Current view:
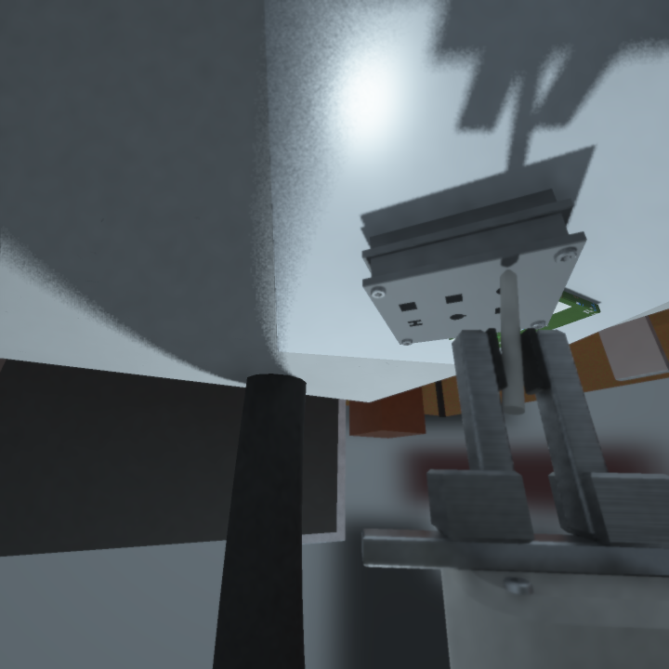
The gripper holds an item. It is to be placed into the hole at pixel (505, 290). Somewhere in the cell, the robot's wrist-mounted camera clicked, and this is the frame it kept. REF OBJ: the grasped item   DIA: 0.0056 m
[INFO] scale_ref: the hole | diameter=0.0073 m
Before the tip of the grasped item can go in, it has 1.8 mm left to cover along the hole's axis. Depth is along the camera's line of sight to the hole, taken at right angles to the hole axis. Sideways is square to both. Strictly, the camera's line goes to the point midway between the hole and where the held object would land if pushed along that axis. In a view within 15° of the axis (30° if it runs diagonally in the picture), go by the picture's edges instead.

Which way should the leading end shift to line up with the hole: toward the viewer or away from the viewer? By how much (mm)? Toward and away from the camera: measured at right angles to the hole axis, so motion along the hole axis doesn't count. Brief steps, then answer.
Leading end at [508, 271], hole at [505, 290]
Gap along the axis ≈ 1.8 mm
Pushed straight in, it lands at [507, 267]
Its miss has a component of 21.4 px toward the viewer
Scale that way ≈ 1.21 px/mm
Offset = 21.4 / 1.21 = 17.7 mm
So: 17.7 mm away
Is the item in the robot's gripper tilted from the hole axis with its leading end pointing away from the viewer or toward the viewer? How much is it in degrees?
18° away
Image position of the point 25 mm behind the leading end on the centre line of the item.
[510, 321]
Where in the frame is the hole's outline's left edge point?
[496, 292]
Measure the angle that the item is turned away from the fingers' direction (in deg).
19
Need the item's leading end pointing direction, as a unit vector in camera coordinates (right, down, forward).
[0.28, -0.78, 0.55]
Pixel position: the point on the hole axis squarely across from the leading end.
[506, 293]
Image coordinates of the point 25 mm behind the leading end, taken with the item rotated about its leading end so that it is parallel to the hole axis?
[523, 331]
